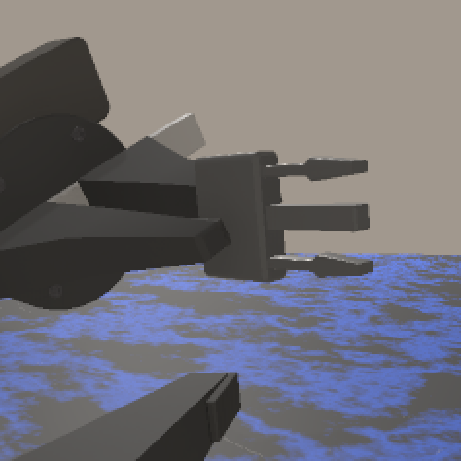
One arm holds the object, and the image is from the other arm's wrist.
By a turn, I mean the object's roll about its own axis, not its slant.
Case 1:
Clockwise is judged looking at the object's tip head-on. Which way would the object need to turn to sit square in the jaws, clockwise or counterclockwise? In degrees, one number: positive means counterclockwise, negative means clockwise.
+24
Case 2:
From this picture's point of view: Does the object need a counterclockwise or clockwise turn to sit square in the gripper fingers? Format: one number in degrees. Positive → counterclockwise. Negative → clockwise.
+24
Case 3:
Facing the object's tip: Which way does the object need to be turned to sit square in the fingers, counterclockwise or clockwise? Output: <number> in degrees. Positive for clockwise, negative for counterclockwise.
-24
